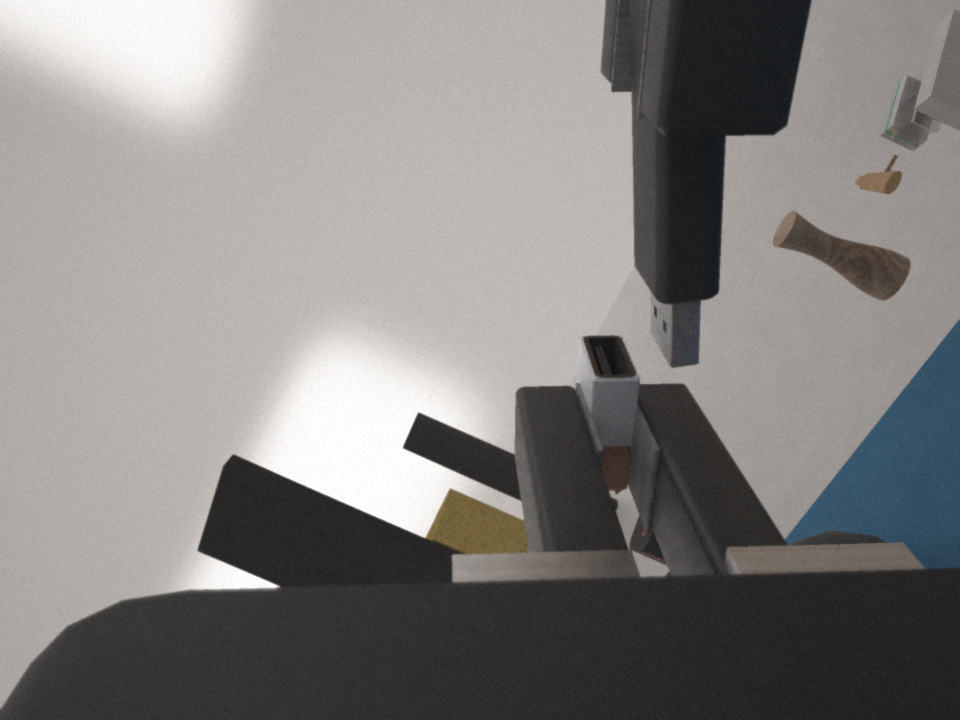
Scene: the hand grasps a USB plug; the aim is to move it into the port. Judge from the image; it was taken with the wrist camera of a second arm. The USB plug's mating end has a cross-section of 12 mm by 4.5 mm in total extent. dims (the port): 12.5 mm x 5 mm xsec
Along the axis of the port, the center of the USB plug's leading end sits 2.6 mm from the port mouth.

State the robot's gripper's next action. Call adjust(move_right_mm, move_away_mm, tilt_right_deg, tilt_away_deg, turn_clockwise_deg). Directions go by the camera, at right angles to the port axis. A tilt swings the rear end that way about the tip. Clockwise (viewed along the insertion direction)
adjust(-10.2, -0.1, 6, 2, 2)

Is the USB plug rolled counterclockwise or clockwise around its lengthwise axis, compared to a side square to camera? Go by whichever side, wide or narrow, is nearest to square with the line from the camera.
Counterclockwise

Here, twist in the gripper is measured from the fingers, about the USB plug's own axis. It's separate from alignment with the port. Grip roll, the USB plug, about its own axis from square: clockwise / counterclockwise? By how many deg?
Counterclockwise, 2 deg
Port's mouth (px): (608,355)
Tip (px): (673,348)
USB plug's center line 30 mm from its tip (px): (676,165)
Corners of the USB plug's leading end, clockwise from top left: (650,333), (676,329), (699,365), (670,369)
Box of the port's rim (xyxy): [587, 337, 631, 375]
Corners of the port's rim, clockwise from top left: (587,338), (616,337), (631,374), (600,375)
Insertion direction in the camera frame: [0.00, 0.87, 0.50]
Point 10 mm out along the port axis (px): (613,301)
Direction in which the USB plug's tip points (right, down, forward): [0.12, 0.86, 0.49]
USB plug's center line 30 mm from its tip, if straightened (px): (700,163)
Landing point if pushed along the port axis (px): (671,362)
